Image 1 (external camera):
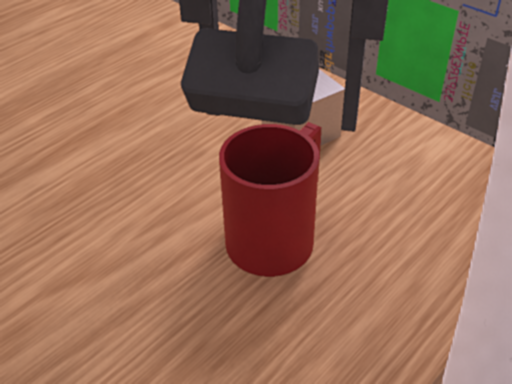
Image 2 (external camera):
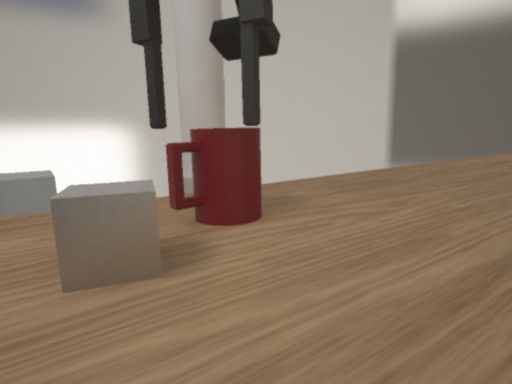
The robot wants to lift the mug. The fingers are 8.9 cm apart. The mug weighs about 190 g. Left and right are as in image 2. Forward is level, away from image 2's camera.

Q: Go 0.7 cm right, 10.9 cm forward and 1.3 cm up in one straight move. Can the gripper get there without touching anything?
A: Yes.
